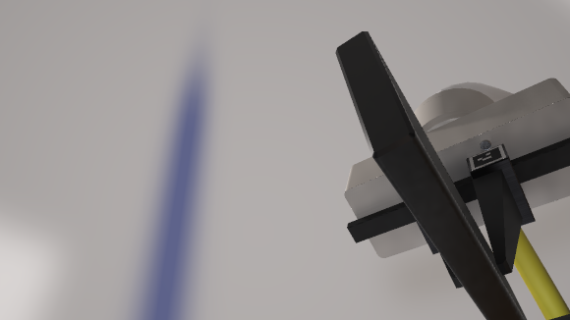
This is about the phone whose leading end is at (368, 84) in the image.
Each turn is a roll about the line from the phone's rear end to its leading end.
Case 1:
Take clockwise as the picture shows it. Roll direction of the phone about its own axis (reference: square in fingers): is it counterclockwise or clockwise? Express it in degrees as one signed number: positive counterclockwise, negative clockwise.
7
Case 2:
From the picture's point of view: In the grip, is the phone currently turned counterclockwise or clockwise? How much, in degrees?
7° counterclockwise
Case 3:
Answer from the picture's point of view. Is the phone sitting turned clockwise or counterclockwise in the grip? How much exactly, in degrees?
7° counterclockwise
